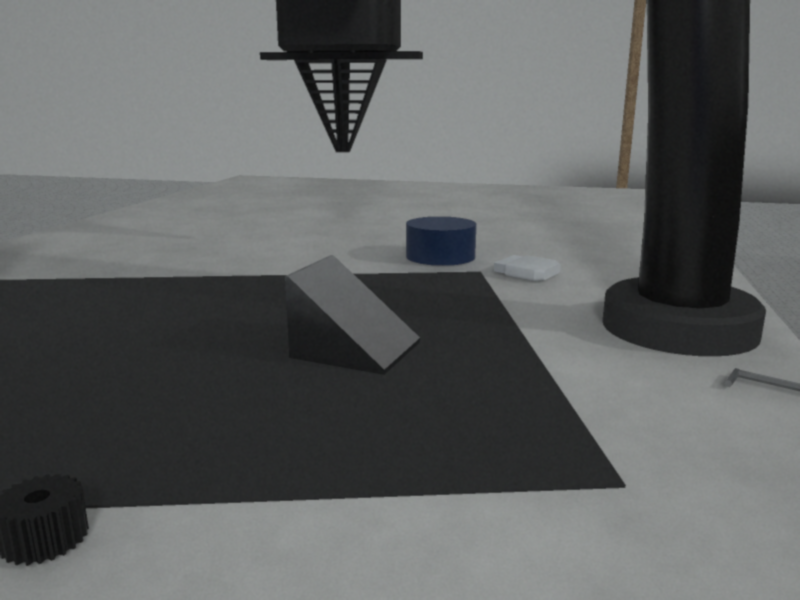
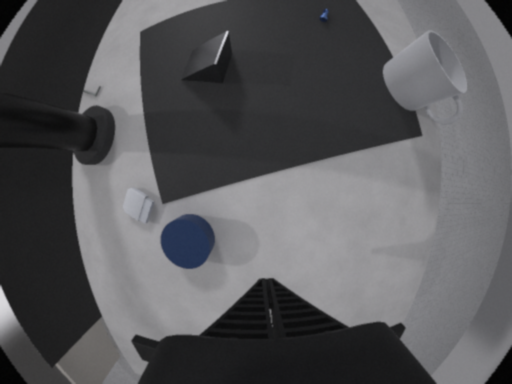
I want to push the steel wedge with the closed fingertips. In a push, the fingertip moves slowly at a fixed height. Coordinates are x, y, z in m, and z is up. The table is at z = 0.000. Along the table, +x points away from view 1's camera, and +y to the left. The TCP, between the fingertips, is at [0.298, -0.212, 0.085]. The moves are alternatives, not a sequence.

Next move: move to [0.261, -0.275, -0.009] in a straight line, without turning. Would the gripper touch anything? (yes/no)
yes

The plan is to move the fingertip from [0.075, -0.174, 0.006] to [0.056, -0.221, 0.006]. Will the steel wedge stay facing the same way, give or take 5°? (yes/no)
no

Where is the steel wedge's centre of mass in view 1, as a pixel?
[342, 321]

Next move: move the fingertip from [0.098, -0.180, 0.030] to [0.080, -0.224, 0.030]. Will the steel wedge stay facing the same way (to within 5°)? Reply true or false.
false

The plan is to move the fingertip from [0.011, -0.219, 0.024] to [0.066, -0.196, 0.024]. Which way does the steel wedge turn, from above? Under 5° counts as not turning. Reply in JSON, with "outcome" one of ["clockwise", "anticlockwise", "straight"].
{"outcome": "clockwise"}

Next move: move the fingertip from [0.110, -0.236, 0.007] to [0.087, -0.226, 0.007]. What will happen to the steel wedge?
It slides, and turns counterclockwise by about 20° (seen from above).

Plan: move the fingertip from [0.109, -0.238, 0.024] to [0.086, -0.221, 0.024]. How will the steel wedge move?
It slides, and turns counterclockwise by about 20° (seen from above).

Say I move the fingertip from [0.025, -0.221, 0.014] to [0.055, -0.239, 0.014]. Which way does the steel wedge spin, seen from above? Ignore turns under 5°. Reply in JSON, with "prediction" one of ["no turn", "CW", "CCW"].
{"prediction": "CCW"}
